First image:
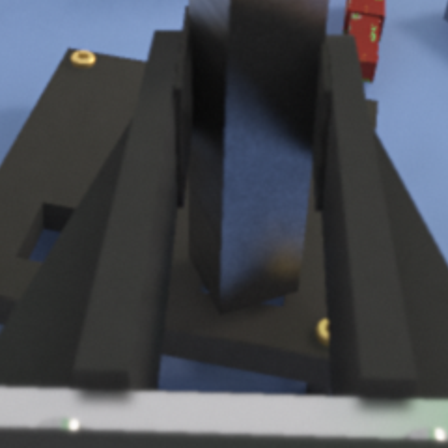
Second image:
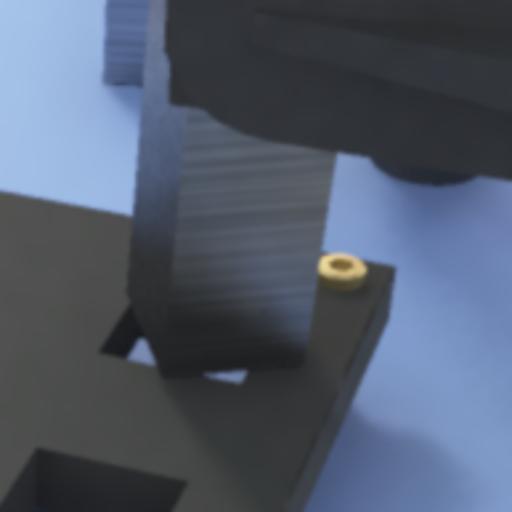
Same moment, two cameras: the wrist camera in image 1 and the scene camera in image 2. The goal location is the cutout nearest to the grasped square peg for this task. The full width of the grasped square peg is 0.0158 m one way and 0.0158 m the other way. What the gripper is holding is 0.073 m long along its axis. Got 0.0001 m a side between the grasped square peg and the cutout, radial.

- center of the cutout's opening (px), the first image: (246, 268)
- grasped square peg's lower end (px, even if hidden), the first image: (242, 275)
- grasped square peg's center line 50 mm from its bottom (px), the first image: (253, 58)
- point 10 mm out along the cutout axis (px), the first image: (252, 230)
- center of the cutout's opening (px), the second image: (190, 331)
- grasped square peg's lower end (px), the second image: (213, 333)
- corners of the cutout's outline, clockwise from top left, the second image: (143, 282), (279, 309), (240, 383), (97, 353)
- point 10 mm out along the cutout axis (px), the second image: (196, 250)
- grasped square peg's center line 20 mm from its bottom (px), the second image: (231, 172)
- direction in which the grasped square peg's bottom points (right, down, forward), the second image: [-0.04, 0.73, 0.68]
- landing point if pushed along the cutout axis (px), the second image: (212, 338)
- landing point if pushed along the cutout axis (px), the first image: (242, 278)

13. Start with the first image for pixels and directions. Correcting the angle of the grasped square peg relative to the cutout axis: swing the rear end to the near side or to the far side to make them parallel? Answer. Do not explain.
far side

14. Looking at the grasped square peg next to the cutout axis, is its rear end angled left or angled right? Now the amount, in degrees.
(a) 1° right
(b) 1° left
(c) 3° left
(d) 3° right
c

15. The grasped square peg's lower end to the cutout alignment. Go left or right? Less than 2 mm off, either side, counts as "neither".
neither

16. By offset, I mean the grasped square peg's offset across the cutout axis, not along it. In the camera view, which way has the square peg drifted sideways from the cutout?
To the left

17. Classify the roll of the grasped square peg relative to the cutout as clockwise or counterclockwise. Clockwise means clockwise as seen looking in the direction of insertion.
counterclockwise

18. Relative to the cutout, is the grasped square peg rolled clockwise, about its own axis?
no

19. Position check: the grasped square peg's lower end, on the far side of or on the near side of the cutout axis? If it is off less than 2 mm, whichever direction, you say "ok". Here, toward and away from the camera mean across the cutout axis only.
near side

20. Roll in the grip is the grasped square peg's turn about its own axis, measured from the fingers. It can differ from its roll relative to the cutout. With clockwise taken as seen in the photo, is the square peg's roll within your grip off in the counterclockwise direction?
Yes

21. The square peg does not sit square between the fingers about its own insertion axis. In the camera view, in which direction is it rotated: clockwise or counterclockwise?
Counterclockwise
